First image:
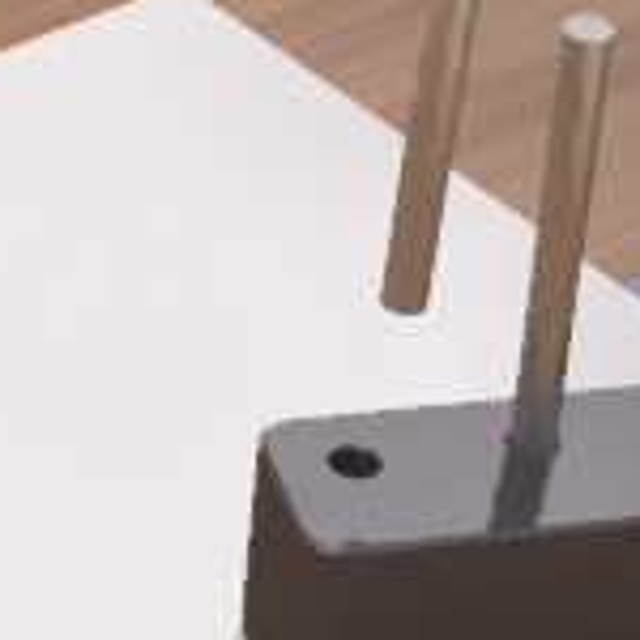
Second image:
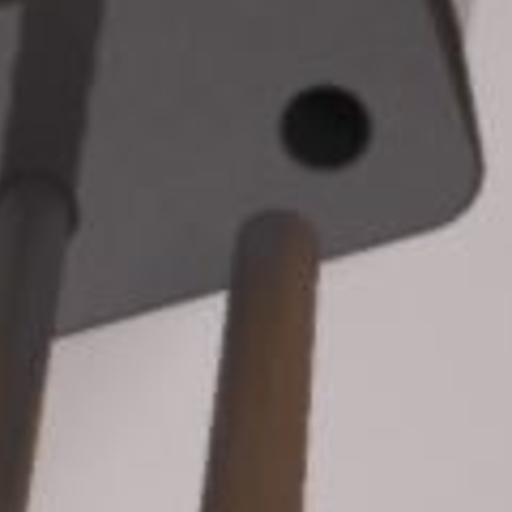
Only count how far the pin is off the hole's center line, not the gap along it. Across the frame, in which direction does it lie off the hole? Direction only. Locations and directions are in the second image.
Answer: left
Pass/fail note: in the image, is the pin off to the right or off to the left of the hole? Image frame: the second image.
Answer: Off to the left
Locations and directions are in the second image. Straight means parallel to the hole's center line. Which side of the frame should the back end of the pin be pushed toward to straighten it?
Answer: Right
